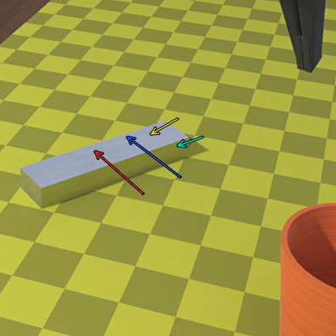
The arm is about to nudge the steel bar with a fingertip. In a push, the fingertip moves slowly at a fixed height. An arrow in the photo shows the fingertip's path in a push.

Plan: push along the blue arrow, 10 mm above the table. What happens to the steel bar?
It slides, and turns counterclockwise by about 30° (seen from above).
